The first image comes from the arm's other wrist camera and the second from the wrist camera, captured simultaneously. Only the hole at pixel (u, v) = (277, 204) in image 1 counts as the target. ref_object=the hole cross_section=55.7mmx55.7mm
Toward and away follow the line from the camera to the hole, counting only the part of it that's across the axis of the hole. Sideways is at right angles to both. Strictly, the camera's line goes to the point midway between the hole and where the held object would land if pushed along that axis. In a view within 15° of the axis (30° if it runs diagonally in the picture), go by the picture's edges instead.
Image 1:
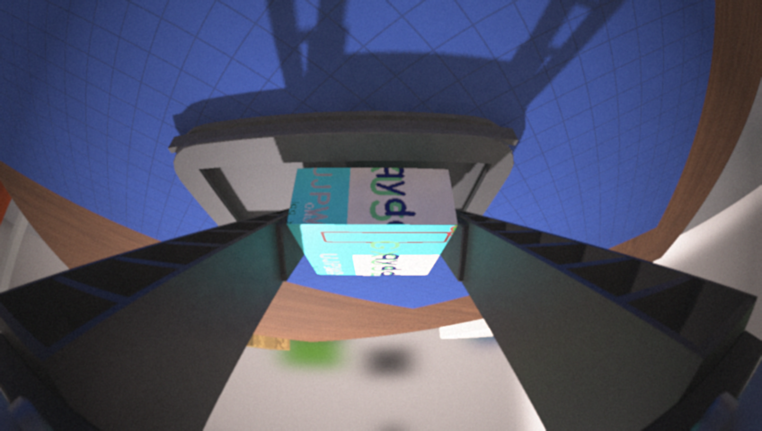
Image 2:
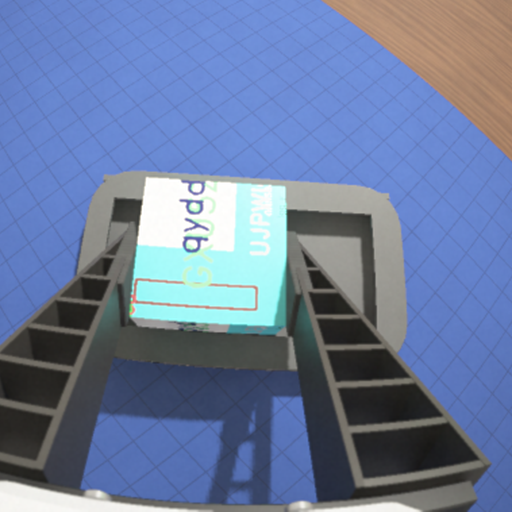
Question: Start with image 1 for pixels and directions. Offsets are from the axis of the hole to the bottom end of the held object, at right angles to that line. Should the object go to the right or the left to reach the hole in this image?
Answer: The left

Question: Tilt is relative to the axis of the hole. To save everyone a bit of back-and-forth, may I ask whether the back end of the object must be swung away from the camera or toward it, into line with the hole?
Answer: Toward
